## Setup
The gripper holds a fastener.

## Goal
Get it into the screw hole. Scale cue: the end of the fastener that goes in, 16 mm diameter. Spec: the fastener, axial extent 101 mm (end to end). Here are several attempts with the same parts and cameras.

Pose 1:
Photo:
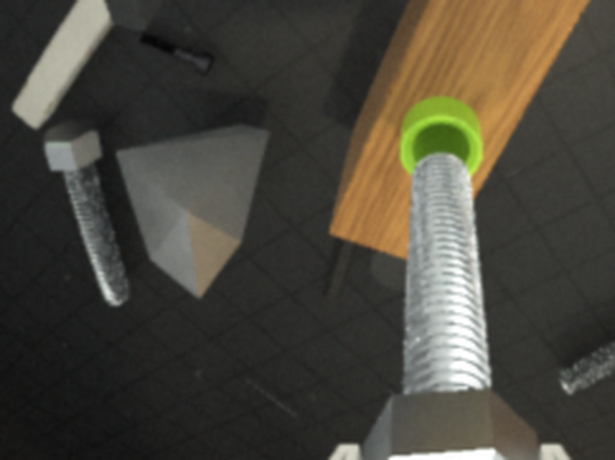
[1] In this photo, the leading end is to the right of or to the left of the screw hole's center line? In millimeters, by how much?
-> 0.1 mm left
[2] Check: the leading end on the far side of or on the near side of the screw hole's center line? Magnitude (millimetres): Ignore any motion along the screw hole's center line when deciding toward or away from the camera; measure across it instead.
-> 3.9 mm to the far side
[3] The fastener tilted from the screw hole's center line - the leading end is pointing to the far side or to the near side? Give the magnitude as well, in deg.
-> 4° to the far side
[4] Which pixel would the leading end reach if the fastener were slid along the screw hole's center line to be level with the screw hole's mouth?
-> [440, 165]
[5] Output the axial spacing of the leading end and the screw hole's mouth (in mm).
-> 6.3

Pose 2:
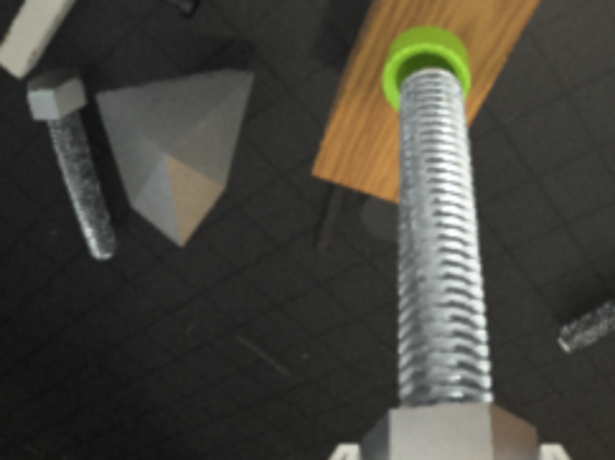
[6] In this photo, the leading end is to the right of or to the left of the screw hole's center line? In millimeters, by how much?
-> 1.5 mm right
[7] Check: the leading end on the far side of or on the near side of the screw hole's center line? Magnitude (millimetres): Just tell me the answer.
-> 2.4 mm to the near side
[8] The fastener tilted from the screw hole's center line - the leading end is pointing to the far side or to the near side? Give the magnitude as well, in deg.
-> 10° to the near side
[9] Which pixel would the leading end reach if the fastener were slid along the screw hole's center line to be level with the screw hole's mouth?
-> [432, 76]
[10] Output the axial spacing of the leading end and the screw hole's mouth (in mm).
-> 9.0

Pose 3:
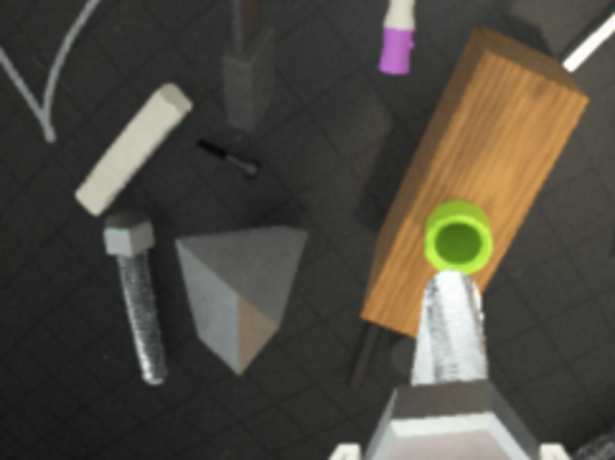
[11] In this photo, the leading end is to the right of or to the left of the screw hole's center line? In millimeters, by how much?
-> 2.4 mm left
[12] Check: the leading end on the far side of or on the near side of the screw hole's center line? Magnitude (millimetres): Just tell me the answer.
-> 0.5 mm to the near side
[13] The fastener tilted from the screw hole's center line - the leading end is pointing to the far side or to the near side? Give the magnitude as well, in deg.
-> 15° to the far side
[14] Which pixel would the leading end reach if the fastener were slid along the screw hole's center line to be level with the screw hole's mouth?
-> [451, 245]
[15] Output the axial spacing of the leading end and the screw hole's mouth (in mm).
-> 31.4

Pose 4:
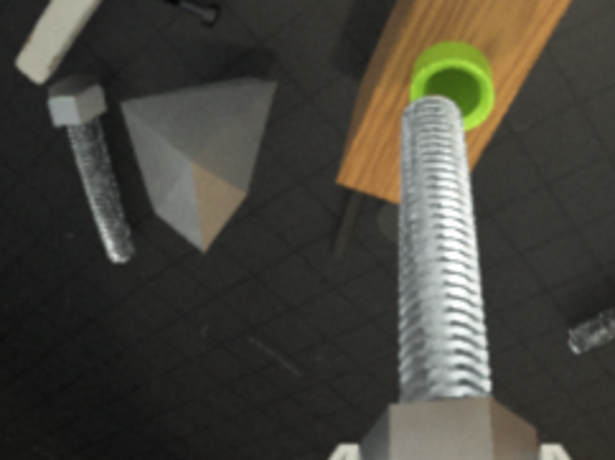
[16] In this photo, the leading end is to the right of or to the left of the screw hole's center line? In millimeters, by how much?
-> 5.2 mm left
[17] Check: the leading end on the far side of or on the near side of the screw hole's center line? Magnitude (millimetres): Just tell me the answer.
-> 0.1 mm to the near side
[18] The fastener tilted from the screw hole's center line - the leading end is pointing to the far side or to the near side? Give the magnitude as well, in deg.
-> 4° to the near side
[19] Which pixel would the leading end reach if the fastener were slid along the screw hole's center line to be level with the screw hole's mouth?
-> [433, 97]
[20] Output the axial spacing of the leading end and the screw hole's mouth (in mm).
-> 12.1

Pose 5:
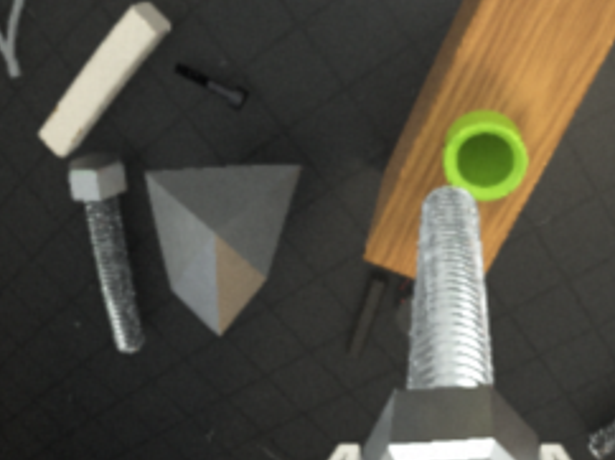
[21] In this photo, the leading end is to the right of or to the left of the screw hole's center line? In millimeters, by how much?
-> 10.8 mm left
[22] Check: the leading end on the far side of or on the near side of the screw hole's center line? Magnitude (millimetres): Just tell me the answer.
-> 12.7 mm to the far side
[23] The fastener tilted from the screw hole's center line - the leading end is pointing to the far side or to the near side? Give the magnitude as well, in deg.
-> 0°
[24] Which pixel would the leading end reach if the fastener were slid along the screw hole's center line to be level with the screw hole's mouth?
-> [449, 207]
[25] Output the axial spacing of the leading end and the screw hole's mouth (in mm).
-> 1.9

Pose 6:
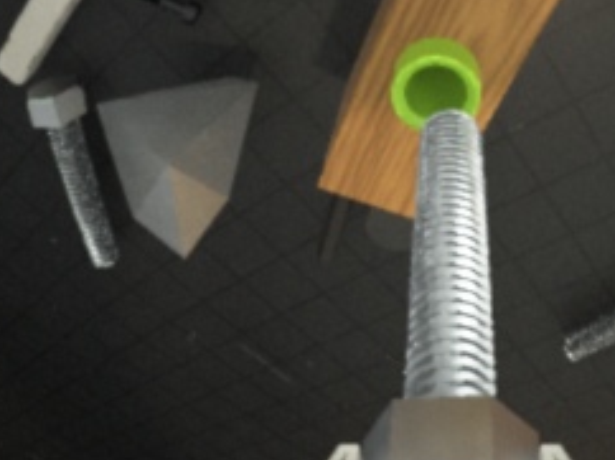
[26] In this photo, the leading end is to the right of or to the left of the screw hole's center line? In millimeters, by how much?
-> 4.0 mm right
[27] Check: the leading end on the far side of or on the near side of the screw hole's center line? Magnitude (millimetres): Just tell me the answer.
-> 9.4 mm to the far side
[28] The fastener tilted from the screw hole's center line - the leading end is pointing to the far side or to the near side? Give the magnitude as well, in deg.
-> 2° to the near side
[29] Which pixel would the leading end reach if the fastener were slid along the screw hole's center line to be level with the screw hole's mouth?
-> [450, 128]
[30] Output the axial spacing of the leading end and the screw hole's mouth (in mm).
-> 2.6

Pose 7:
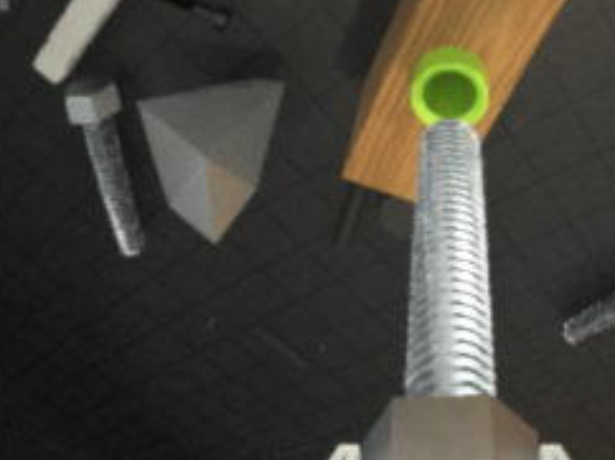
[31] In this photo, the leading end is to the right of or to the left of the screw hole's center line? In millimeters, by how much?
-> 0.0 mm
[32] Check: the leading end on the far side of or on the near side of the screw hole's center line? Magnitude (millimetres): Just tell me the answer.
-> 0.0 mm
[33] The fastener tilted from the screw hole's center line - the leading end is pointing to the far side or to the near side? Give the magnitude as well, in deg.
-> 0°
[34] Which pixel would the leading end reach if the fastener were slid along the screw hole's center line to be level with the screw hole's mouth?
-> [449, 98]
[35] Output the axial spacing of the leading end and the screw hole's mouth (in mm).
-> 24.6
